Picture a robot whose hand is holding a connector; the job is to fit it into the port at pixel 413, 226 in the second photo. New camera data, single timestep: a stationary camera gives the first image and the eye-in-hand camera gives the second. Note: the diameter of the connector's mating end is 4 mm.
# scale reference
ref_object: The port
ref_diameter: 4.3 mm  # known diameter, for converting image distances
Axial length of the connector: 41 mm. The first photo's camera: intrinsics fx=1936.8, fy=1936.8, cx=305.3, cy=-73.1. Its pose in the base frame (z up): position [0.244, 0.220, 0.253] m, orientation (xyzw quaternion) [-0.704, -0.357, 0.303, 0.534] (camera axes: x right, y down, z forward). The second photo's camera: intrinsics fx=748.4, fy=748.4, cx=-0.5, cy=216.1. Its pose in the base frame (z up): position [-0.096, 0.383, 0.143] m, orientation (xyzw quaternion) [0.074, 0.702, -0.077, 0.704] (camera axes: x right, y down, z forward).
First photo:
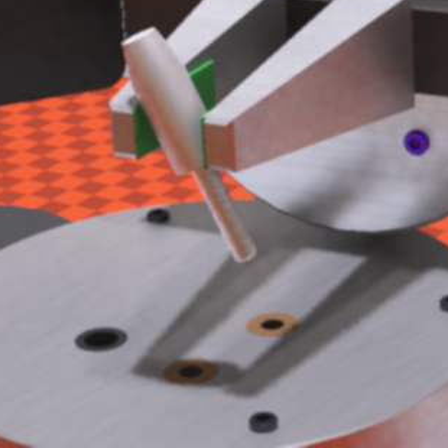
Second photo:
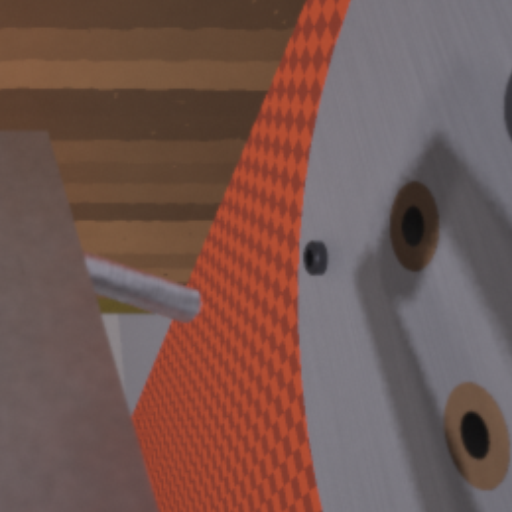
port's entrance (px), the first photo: [190, 371]
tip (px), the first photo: [247, 257]
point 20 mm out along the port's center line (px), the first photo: [183, 262]
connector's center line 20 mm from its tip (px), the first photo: [195, 151]
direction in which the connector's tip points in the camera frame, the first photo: [0.43, 0.90, 0.11]
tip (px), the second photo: [194, 307]
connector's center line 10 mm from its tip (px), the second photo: [116, 281]
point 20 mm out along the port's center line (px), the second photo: [222, 225]
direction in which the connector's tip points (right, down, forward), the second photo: [0.91, 0.32, 0.25]
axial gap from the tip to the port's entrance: 21.4 mm
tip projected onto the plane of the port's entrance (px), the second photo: [384, 308]
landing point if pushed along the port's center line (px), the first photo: [254, 375]
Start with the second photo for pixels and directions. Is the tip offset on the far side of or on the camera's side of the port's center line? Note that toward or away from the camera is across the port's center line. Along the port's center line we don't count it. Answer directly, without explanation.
far side
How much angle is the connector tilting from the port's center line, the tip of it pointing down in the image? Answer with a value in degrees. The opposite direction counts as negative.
17
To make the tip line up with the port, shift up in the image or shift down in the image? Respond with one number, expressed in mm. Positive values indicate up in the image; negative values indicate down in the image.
8.9
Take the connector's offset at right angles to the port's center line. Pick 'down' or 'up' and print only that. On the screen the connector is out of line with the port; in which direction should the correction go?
up
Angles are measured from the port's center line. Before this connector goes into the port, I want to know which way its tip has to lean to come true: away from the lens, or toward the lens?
Toward the lens
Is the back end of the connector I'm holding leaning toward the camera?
Yes.
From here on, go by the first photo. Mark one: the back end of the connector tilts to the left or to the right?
left
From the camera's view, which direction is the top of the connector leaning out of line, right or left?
Left
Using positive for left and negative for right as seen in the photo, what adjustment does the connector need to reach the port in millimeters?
+10.7 mm
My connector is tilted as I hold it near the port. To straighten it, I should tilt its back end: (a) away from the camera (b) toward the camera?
b
